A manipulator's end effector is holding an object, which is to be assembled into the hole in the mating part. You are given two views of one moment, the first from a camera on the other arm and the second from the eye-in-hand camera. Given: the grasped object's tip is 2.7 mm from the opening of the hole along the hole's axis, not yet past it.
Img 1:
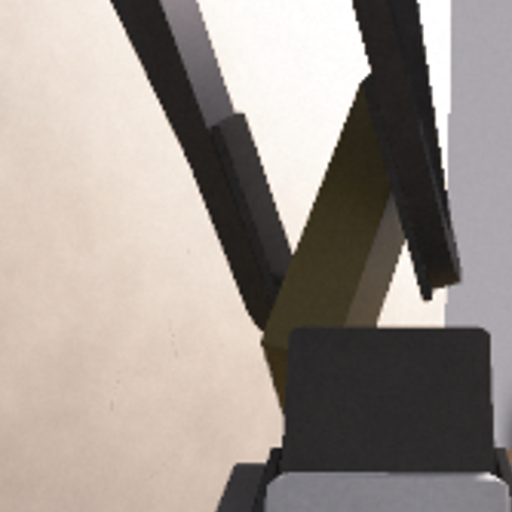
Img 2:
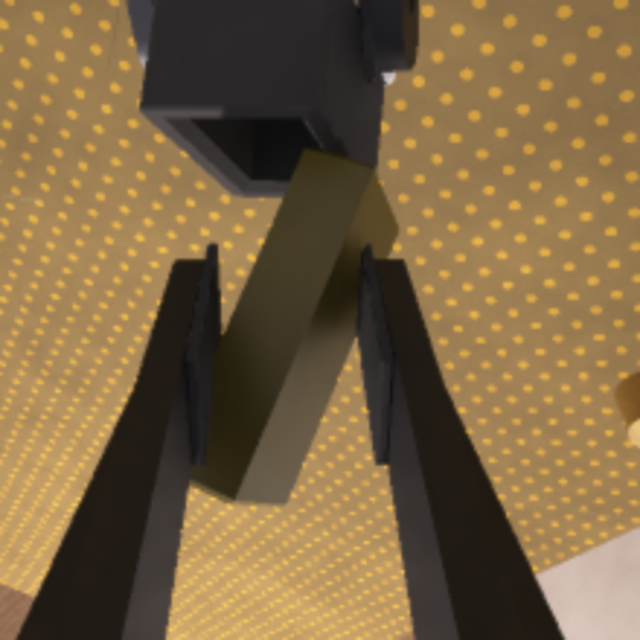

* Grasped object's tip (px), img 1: (302, 393)
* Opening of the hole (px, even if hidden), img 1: (390, 400)
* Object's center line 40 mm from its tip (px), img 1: (380, 178)
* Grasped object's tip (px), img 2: (358, 187)
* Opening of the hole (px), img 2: (269, 160)
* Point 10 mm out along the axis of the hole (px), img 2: (261, 226)
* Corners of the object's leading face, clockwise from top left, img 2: (313, 147), (372, 164), (396, 221), (346, 205)
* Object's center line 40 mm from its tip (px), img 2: (249, 442)
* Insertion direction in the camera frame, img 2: [0.11, -0.98, 0.18]
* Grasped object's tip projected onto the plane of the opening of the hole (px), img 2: (359, 169)
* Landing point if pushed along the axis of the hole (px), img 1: (301, 410)

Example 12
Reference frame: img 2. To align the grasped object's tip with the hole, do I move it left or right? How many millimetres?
Left, 13.5 mm

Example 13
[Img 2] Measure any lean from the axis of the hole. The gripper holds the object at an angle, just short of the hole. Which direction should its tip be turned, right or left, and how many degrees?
Left, 17 degrees

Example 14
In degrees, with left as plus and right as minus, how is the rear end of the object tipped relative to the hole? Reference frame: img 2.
+17°

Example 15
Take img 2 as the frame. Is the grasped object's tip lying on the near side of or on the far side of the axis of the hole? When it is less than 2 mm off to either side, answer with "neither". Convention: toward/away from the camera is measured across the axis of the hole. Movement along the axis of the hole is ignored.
neither

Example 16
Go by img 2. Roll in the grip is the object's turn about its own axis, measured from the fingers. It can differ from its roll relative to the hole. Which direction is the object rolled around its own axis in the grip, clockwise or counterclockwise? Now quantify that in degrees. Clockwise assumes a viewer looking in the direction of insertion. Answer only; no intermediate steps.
Counterclockwise, 16 deg

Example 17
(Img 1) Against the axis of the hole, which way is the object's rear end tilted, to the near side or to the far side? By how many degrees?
Near side, 5 deg

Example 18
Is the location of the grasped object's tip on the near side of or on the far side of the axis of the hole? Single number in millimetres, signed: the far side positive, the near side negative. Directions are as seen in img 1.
4.0

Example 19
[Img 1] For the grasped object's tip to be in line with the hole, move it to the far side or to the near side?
Near side
